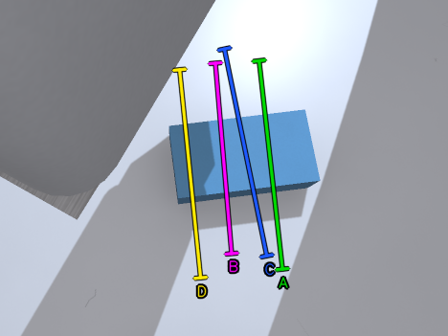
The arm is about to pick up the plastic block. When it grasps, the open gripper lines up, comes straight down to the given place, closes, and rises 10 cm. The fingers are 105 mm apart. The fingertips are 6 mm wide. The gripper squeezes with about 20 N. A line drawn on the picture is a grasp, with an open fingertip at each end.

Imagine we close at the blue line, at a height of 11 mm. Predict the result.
It's held firmly, and lifts cleanly.
